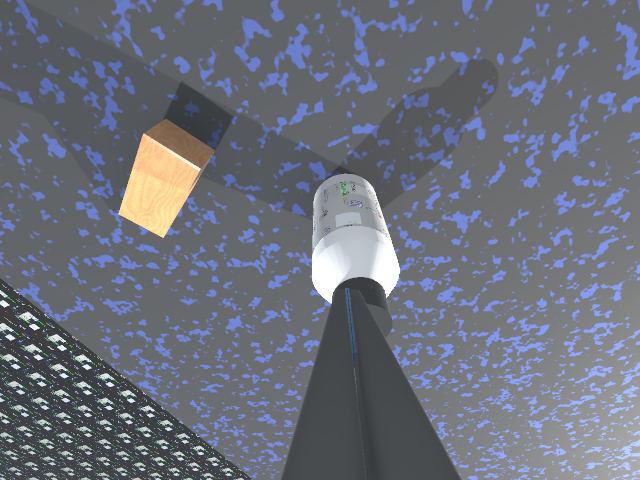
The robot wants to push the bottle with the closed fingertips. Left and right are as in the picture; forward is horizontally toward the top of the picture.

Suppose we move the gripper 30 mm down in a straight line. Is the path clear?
Yes
